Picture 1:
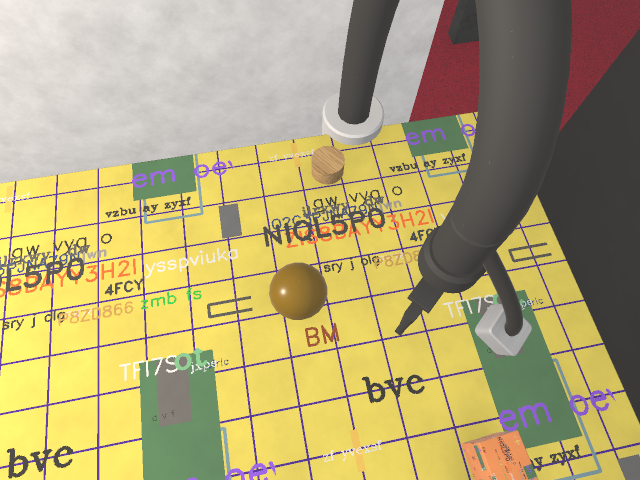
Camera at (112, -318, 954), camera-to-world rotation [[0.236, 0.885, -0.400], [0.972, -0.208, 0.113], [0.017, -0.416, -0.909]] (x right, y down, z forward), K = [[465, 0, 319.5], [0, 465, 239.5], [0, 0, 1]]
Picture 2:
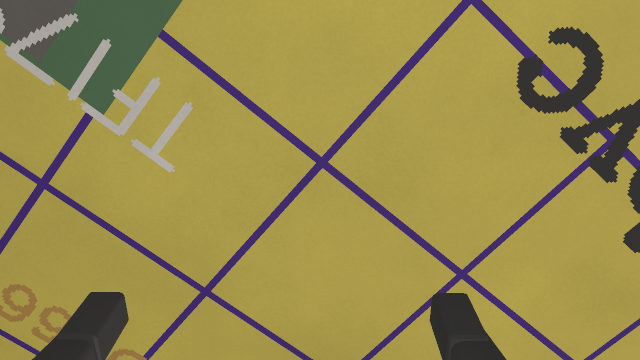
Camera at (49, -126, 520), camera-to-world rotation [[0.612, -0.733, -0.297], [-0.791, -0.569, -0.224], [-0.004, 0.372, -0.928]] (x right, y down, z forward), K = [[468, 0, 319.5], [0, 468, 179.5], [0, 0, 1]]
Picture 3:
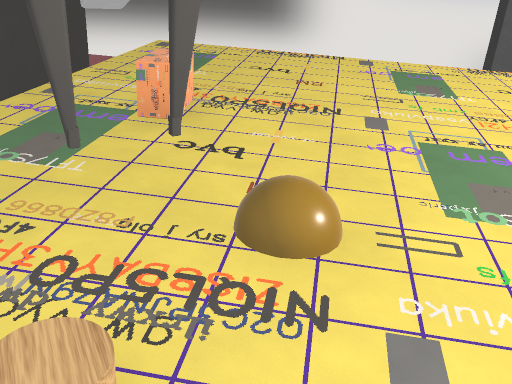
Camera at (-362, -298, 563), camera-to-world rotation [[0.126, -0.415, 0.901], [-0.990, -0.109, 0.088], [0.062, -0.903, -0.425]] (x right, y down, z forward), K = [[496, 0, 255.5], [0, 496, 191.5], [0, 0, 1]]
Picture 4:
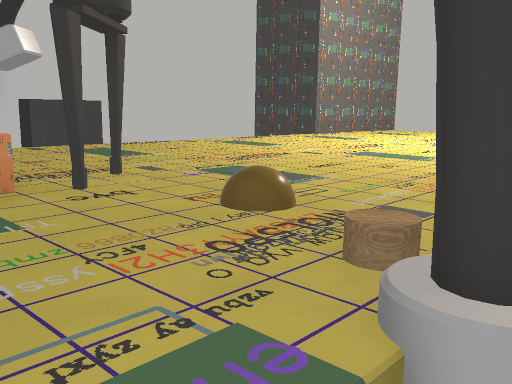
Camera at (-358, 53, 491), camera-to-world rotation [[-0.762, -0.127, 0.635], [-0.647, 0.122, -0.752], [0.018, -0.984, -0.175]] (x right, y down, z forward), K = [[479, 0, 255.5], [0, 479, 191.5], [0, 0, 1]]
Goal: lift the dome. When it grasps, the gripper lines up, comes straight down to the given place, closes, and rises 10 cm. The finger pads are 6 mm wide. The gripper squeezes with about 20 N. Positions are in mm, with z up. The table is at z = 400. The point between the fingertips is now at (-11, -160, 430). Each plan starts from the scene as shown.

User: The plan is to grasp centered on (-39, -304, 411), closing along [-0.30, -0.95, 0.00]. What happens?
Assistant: It slips out as the fingers close.

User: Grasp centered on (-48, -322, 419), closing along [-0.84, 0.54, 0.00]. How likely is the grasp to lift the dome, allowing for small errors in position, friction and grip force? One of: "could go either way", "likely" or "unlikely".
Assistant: unlikely

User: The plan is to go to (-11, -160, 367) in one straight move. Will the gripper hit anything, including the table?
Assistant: Yes.
